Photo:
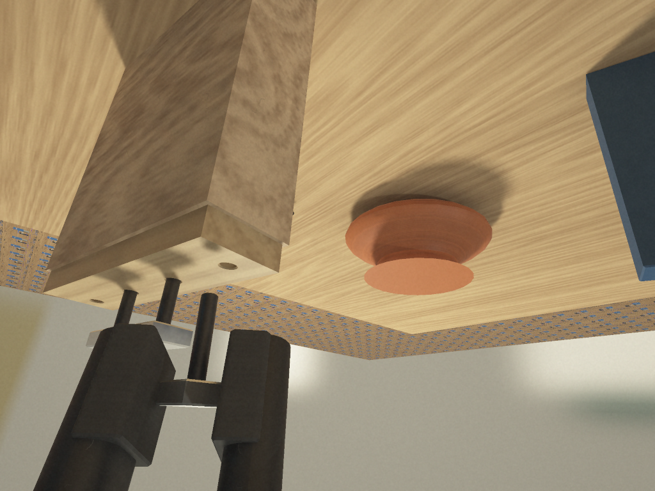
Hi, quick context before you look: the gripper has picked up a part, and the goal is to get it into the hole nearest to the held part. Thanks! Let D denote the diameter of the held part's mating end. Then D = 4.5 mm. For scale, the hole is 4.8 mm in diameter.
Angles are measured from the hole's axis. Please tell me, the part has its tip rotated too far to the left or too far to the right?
Too far to the left.
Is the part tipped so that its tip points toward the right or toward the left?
Its tip points toward the left.
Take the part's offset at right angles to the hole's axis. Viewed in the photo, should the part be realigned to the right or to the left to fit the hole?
Right
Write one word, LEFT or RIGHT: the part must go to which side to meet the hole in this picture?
RIGHT
